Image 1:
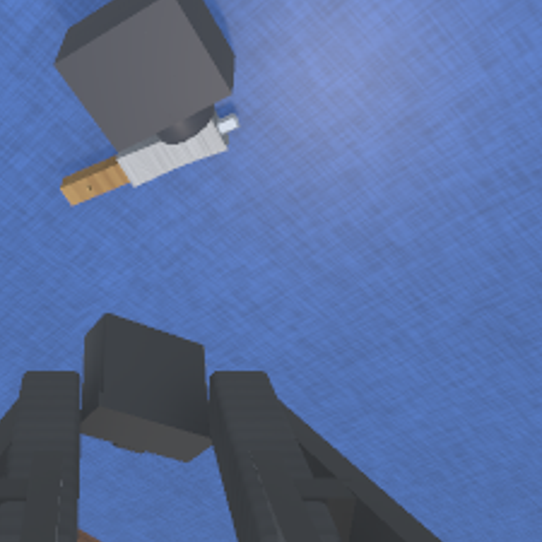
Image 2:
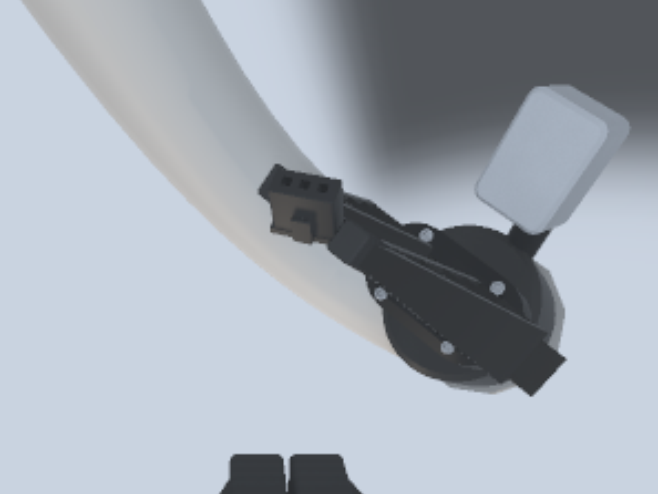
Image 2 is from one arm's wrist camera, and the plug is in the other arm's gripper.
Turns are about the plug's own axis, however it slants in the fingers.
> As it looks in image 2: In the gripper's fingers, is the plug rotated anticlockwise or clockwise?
Anticlockwise

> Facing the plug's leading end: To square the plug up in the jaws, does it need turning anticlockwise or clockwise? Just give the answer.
Clockwise

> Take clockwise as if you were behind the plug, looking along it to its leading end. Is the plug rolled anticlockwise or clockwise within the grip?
Clockwise

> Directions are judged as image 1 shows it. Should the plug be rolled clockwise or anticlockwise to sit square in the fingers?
Anticlockwise
